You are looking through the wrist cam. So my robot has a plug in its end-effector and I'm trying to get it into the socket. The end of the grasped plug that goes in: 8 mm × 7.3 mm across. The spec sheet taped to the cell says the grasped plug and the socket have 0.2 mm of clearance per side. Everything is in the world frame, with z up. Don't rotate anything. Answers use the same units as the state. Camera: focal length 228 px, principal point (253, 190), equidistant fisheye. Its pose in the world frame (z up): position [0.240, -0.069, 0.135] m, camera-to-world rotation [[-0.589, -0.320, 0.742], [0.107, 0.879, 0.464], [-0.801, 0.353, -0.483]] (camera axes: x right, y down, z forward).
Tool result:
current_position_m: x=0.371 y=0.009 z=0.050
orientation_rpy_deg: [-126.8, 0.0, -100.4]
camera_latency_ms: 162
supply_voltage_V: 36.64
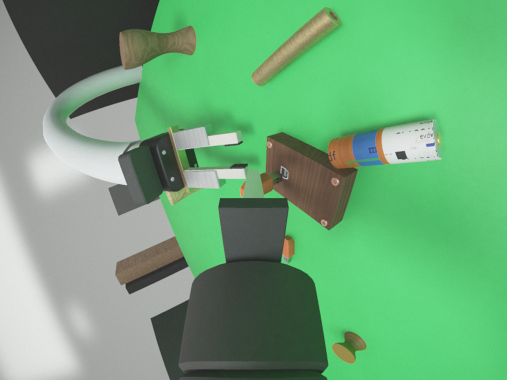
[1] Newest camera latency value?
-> 162 ms
